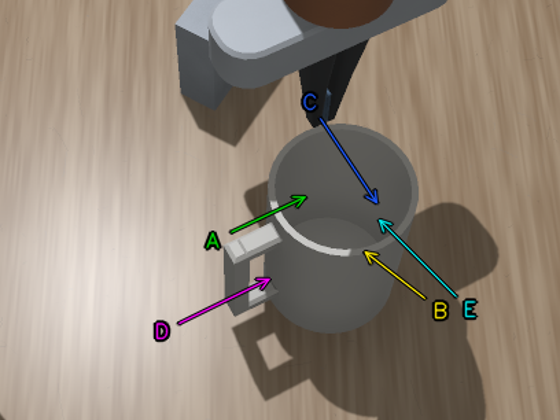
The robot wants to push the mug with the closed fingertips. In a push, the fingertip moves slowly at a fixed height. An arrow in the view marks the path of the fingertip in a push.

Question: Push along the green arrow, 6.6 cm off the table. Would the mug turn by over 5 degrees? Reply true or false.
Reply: true
